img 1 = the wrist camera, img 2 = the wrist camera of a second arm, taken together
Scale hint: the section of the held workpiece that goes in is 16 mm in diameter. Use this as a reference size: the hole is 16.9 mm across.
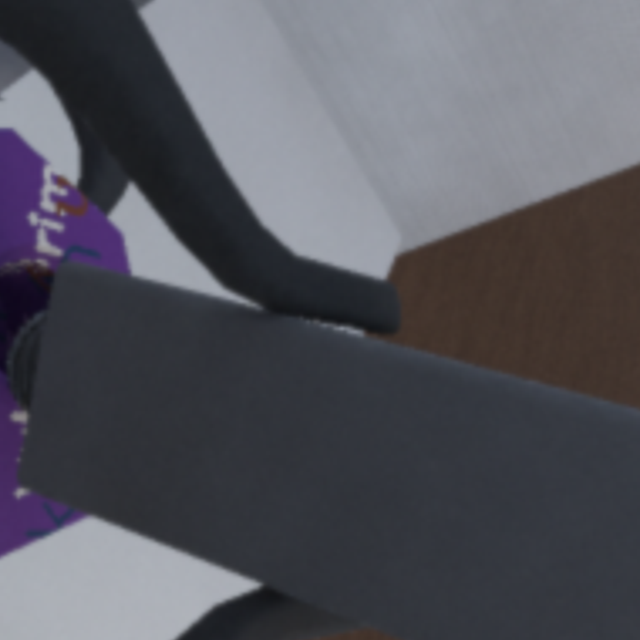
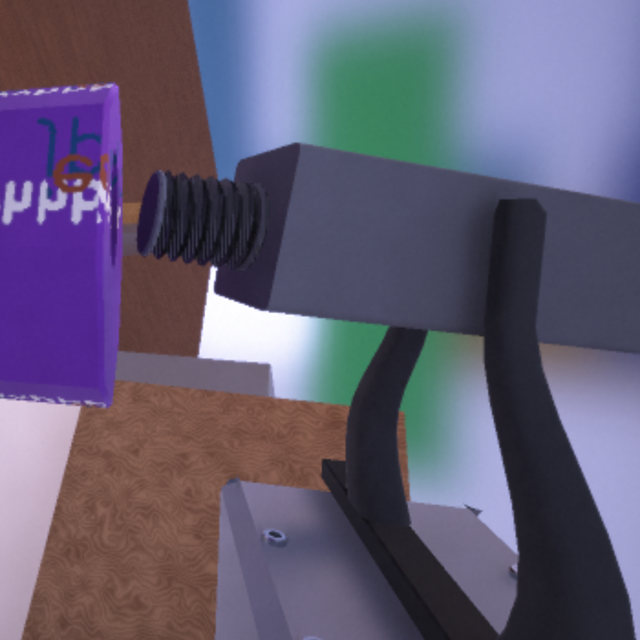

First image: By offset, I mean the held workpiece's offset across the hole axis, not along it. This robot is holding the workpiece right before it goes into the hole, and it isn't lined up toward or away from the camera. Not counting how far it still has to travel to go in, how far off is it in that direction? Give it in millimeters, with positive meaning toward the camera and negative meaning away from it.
+1.5 mm
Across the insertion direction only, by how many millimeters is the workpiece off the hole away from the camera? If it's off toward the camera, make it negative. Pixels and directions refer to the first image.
-1.5 mm
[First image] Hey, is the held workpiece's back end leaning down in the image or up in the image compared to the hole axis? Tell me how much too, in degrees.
10° down
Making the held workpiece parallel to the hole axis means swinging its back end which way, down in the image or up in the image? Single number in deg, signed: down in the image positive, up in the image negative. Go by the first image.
-10
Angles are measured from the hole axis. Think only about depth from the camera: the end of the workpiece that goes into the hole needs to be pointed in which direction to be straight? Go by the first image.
Toward the camera
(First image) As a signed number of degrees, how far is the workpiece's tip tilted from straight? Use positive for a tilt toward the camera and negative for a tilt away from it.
-11°
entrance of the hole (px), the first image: (38, 321)
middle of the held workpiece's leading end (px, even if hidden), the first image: (59, 365)
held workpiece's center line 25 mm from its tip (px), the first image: (168, 401)
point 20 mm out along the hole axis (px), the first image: (142, 315)
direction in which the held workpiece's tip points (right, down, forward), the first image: [-0.69, -0.24, 0.69]
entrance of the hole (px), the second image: (114, 210)
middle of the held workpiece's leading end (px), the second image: (147, 213)
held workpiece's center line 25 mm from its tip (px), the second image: (292, 234)
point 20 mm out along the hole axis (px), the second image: (243, 208)
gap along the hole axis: 5.3 mm
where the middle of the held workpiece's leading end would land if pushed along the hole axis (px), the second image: (116, 213)
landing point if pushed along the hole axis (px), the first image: (33, 366)
